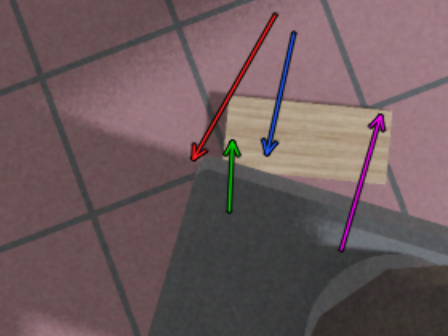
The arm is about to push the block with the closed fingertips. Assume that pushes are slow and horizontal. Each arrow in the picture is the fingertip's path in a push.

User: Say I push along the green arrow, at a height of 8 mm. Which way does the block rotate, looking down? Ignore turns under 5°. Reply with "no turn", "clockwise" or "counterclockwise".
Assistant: clockwise

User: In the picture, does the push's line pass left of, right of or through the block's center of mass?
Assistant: Left of it

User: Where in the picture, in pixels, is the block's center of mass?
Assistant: [306, 138]

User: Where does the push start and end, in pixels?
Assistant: From [229, 211] to [232, 141]
